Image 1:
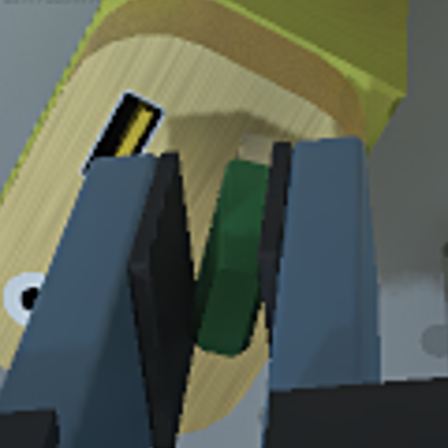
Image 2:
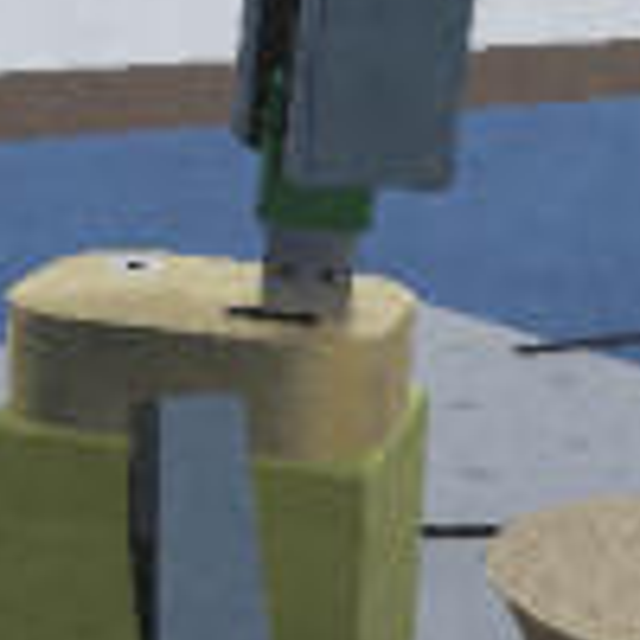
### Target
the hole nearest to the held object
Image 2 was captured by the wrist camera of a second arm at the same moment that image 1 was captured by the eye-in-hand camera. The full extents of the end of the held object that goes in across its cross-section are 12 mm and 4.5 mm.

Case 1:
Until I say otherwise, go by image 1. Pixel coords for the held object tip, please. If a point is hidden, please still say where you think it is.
(249, 178)

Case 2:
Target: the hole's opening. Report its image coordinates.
(251, 207)

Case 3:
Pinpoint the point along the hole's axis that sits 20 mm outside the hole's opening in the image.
(235, 288)

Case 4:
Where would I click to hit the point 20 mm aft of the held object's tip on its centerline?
(238, 248)

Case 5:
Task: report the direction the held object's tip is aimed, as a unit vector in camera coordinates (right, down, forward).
[0.00, -0.30, 0.95]

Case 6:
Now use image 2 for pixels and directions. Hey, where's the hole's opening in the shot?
(271, 315)

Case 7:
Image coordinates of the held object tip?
(302, 311)

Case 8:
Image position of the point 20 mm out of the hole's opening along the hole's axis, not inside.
(277, 167)

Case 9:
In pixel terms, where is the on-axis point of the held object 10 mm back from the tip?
(310, 238)

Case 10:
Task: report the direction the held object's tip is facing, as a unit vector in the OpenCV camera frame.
[-0.09, 0.96, 0.26]

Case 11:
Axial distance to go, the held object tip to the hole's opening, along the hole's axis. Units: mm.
0.5 mm

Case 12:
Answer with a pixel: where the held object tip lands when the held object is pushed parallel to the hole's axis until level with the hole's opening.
(302, 315)

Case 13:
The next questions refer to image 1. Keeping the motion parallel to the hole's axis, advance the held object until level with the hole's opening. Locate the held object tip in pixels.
(250, 176)

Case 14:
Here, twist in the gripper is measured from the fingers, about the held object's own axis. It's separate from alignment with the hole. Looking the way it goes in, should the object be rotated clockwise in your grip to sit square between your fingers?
No

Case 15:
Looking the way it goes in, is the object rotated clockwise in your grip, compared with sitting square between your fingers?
Yes

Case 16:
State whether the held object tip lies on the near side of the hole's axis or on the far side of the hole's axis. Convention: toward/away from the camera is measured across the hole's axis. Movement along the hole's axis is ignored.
near side

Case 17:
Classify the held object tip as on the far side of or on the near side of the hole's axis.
near side

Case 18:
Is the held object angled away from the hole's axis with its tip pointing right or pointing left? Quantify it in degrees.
1 degree left

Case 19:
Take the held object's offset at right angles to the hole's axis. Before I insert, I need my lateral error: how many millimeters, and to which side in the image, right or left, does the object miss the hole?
1.0 mm, left

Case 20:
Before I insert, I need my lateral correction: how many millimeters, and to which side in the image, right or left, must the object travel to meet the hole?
1.0 mm, right

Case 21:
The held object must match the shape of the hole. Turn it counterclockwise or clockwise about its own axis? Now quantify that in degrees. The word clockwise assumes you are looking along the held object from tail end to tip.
14 degrees clockwise

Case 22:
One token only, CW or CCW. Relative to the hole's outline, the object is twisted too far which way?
CCW

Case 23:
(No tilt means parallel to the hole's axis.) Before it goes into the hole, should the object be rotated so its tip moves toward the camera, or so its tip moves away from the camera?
It should be rotated so its tip moves toward the camera.
